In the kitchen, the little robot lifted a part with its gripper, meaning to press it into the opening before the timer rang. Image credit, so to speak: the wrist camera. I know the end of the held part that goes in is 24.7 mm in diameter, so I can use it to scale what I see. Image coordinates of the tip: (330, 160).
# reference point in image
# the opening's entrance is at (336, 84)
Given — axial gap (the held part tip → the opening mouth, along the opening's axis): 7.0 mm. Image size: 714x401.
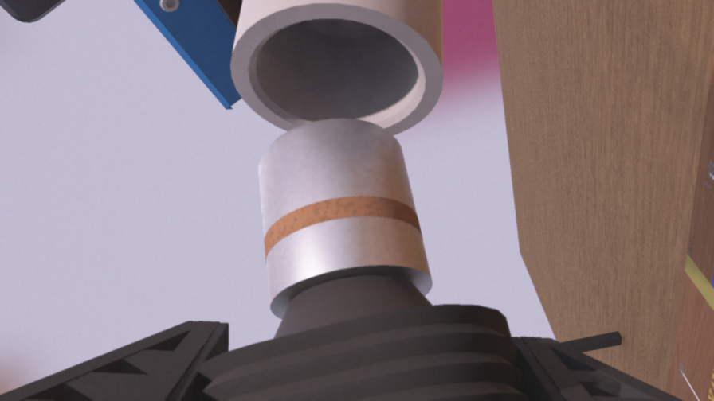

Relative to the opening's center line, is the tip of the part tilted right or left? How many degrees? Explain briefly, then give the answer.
Tip at (330, 160)
30 mm back along its center line: (357, 330)
If it were straight, that would be at (314, 333)
The difference has a component of 41.8 px right
At about 6.78 px/mm, that's 41.8 / 6.78 = 6.2 mm
Its rear end leans asin(6.2 / 30) = 12° that way, so its tip points left
Answer: Left, 12°
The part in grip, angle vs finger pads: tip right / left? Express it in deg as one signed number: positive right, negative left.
-11
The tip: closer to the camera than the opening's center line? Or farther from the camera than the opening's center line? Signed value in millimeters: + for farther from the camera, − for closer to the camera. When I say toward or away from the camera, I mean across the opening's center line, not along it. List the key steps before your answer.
Tip at (330, 160), opening at (336, 84)
Gap along the axis ≈ 7.0 mm
Pushed straight in, it lands at (333, 127)
Its miss has a component of 42.8 px farther from the camera
Scale that way ≈ 3.63 px/mm
Offset = 42.8 / 3.63 = 11.8 mm
Answer: 11.8
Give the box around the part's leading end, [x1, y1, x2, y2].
[261, 118, 397, 195]
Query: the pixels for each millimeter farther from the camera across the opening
4.1
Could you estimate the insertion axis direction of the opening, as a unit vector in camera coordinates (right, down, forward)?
[0.06, -0.89, 0.46]
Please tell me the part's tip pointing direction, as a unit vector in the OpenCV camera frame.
[-0.15, -0.87, 0.47]
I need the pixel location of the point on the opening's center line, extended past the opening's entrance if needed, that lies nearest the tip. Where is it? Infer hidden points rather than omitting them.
(333, 120)
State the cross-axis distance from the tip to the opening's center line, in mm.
11.8 mm
